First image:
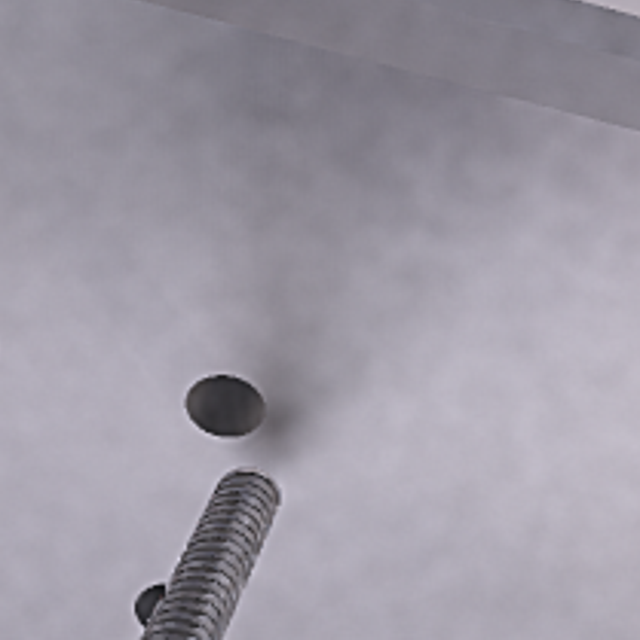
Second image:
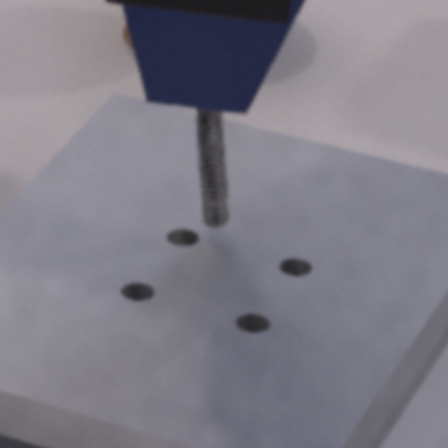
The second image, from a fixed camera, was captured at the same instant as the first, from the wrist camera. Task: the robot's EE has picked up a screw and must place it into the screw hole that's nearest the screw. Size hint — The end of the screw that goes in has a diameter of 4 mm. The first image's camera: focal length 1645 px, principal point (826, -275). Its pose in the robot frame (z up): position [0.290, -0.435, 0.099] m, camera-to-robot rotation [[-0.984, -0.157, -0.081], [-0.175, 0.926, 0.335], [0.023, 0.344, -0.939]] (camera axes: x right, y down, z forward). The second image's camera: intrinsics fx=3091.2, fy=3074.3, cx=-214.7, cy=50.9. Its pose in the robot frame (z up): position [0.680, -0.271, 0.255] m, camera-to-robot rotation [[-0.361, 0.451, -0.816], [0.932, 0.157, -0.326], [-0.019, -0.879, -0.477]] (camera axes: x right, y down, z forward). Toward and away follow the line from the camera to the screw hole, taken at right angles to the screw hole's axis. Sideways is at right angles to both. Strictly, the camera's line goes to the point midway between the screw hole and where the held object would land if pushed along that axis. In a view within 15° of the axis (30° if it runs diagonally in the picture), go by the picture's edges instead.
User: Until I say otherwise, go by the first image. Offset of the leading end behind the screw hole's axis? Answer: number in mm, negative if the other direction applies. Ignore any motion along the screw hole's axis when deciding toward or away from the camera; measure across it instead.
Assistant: 3.5
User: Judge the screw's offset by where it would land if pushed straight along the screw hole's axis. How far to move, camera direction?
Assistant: 3.5 mm toward the camera.
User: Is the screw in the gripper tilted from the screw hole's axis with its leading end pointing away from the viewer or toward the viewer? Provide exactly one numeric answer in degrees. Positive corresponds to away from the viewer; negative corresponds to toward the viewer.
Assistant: 5.7
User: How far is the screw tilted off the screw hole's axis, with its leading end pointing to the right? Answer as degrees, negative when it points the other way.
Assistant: 2.8
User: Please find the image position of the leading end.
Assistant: (249, 493)
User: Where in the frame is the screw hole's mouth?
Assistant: (225, 406)
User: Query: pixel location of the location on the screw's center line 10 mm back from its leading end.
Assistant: (189, 622)
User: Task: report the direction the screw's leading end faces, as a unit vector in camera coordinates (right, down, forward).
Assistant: [-0.02, -0.24, 0.97]
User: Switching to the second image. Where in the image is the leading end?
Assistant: (216, 222)
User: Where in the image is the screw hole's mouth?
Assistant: (182, 237)
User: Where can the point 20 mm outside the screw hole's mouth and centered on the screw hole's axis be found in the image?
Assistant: (189, 116)
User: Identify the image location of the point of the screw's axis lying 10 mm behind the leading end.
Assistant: (212, 161)
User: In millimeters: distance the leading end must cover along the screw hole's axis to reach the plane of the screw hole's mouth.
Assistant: 2.2 mm
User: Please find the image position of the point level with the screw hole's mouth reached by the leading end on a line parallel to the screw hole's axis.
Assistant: (215, 234)
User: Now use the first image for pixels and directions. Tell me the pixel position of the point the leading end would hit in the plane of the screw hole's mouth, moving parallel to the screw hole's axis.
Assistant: (260, 465)
